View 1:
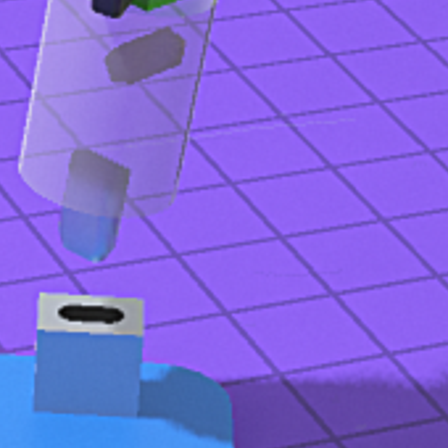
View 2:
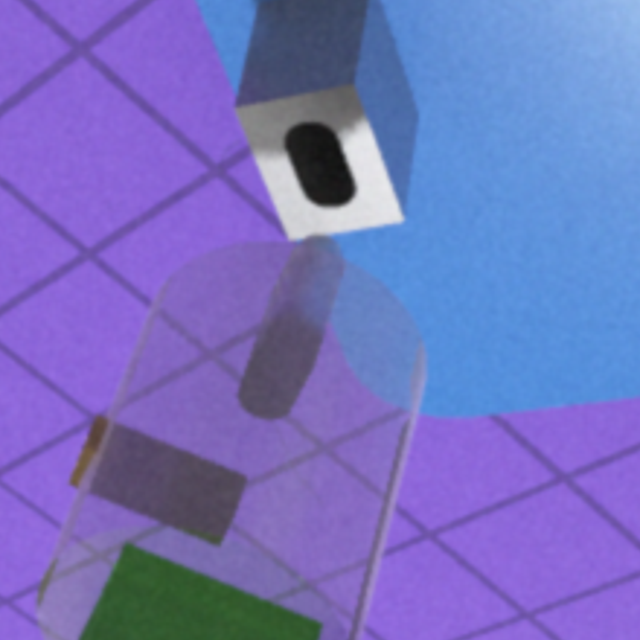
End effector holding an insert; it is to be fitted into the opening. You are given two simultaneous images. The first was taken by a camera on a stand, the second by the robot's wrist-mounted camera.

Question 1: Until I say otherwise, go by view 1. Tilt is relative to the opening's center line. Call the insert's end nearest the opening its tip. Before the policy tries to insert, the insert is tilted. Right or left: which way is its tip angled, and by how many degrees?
Left, 6 degrees

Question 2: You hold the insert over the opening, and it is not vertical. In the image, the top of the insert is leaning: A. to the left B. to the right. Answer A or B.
B

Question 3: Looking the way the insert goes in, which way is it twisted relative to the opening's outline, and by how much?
Clockwise, 38°

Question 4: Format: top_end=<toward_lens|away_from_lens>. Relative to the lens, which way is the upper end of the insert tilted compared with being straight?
top_end=away_from_lens

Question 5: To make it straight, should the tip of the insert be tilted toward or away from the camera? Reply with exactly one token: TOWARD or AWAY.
AWAY

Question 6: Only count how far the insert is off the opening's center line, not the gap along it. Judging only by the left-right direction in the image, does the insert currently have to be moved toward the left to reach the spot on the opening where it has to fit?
No
